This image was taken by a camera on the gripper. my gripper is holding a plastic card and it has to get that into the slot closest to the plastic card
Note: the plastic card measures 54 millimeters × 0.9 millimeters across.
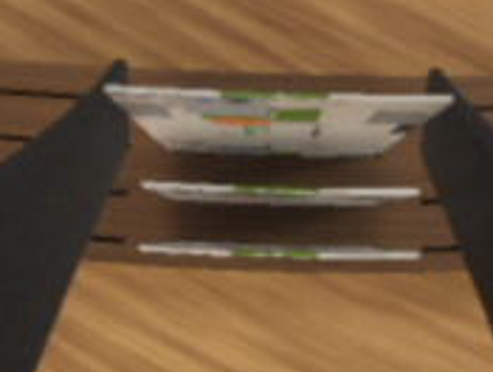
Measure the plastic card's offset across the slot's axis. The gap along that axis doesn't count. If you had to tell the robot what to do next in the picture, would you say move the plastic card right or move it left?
I'd say move it right.
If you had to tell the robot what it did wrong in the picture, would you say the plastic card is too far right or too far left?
I'd say it's too far left.
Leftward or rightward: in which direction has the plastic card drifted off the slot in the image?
Leftward
